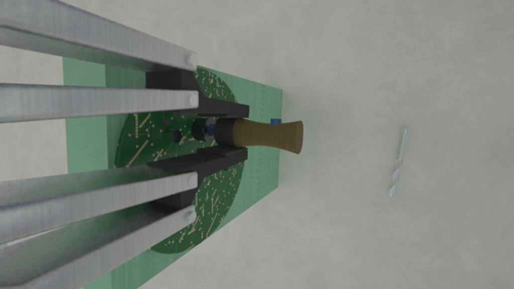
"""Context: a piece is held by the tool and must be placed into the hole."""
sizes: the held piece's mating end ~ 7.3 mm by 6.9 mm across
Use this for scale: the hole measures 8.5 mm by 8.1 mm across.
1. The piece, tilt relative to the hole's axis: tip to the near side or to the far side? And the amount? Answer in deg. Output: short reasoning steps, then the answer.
Tip at (210, 130)
50 mm back along its center line: (286, 136)
If it were straight, that would be at (286, 136)
The difference has a component of 0.0 px to the far side
At about 0.62 px/mm, that's 0.0 / 0.62 = 0.0 mm
Its back end leans asin(0.0 / 50) = 0° that way
So: 0°
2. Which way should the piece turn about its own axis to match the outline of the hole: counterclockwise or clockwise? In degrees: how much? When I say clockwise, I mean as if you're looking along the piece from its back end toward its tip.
Can't tell exactly from this view: somewhere between 22° clockwise and 11° counterclockwise. A closer look or another angle would help.
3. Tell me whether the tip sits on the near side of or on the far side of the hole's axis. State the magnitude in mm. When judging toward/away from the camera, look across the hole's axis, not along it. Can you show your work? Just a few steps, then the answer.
Tip at (210, 130), hole at (211, 130)
Gap along the axis ≈ 2.0 mm
Pushed straight in, it lands at (208, 129)
Its miss has a component of 3.0 px to the near side
Scale that way ≈ 0.98 px/mm
Offset = 3.0 / 0.98 = 3.1 mm
So: Near side, 3.1 mm
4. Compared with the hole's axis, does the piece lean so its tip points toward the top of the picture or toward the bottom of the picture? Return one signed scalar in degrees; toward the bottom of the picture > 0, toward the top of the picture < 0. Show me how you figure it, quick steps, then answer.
Tip at (210, 130)
50 mm back along its center line: (286, 136)
If it were straight, that would be at (286, 136)
The difference has a component of 0.1 px toward the top of the picture
At about 1.89 px/mm, that's 0.1 / 1.89 = 0.1 mm
Its back end leans asin(0.1 / 50) = 0° that way
So: 0
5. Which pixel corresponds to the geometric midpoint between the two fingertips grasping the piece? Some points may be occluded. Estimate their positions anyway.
(234, 131)
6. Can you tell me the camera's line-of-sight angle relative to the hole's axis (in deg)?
53°
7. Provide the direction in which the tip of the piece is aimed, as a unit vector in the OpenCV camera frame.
[-0.89, -0.08, 0.44]
